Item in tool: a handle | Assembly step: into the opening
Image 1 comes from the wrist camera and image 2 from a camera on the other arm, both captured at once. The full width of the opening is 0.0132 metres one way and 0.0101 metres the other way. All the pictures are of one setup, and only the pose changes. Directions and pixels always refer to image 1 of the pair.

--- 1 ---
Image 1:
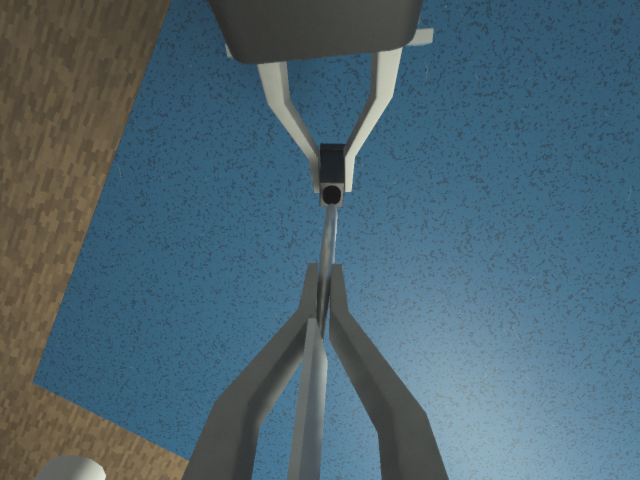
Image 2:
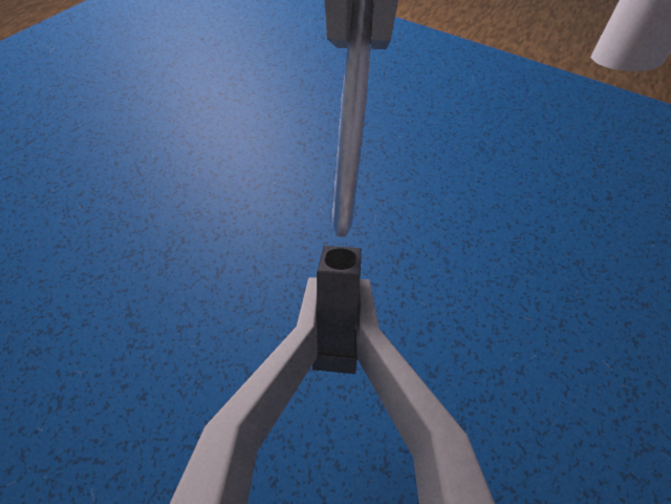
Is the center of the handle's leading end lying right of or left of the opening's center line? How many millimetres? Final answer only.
right, 0.3 mm
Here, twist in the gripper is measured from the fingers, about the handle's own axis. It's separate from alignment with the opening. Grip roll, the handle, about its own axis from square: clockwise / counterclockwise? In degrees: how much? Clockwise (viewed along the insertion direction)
counterclockwise, 9 deg
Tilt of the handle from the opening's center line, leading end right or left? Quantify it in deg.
right, 3 deg
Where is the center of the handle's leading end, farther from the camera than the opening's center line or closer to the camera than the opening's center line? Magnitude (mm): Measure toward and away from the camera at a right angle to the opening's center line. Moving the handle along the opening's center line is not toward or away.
farther, 2.3 mm
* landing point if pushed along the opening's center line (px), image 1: (332, 198)

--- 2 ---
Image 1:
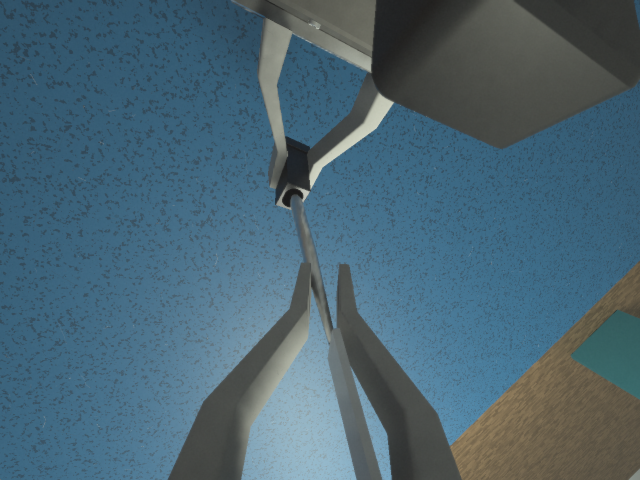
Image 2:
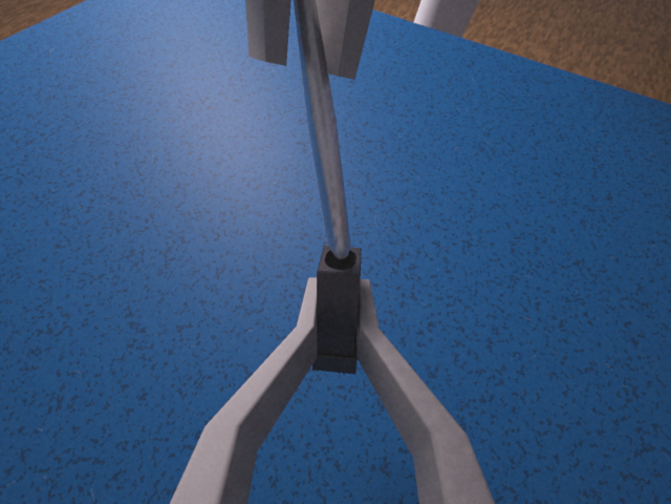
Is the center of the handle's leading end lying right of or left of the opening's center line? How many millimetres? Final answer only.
right, 1.2 mm
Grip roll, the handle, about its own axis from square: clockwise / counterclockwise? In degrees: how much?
clockwise, 1 deg
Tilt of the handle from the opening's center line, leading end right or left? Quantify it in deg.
left, 8 deg
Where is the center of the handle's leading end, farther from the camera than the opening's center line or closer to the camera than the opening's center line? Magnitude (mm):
closer, 2.7 mm
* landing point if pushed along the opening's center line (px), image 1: (294, 194)
